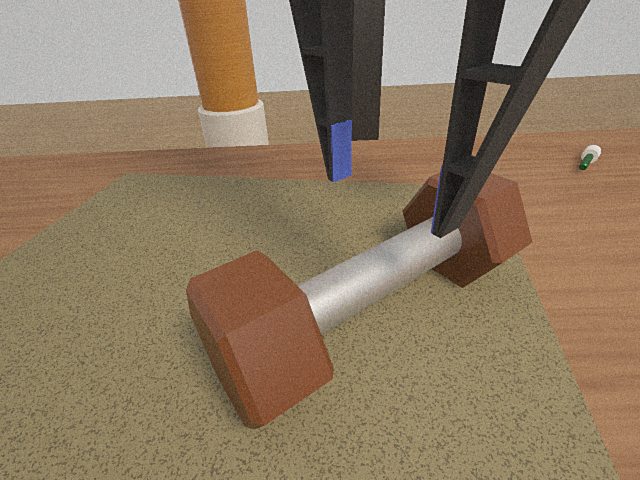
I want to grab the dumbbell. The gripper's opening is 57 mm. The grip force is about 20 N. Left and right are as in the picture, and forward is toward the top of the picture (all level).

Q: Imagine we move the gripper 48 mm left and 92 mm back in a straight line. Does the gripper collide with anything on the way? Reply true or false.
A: false
